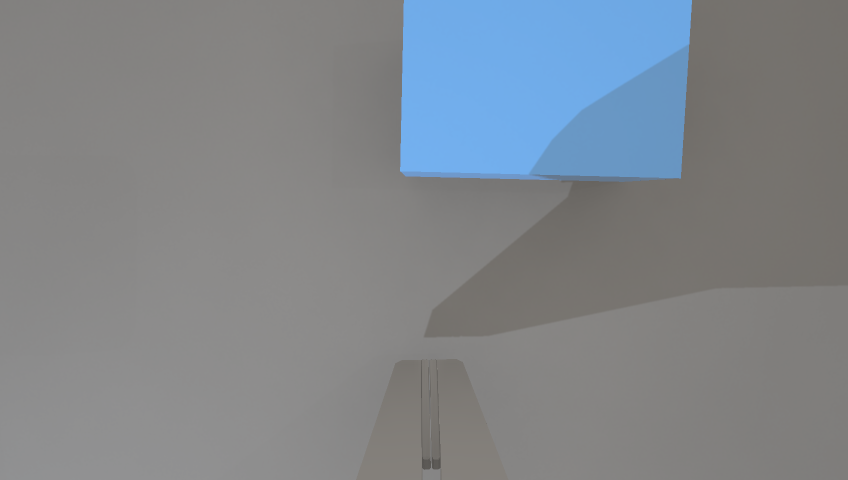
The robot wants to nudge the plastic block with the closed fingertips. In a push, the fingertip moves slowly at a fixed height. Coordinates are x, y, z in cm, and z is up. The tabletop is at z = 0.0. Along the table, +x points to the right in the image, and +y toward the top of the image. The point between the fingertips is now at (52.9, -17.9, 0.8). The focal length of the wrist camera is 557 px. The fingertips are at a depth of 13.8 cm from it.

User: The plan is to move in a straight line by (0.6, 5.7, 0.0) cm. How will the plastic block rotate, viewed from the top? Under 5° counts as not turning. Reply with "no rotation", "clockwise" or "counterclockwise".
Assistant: clockwise

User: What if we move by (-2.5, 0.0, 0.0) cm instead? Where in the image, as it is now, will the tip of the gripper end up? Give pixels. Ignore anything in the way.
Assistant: (328, 364)

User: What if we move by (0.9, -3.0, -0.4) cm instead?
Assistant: (462, 473)

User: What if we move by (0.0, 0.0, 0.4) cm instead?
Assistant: (429, 370)
